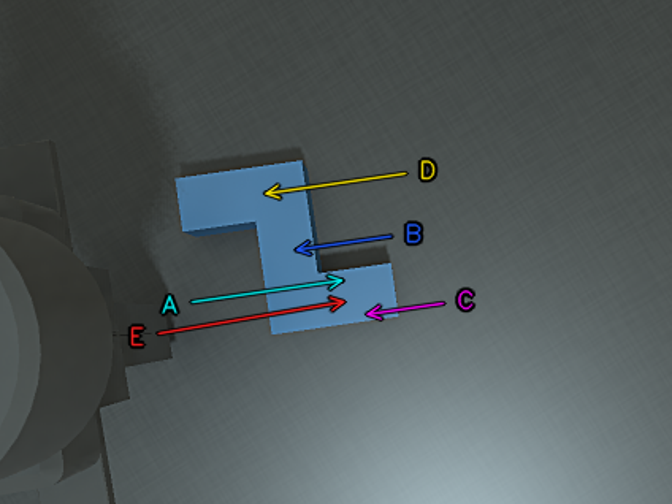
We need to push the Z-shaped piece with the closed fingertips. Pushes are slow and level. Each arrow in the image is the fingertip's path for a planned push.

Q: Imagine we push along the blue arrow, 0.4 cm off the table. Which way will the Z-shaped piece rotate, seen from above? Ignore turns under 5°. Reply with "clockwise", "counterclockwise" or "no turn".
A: no turn
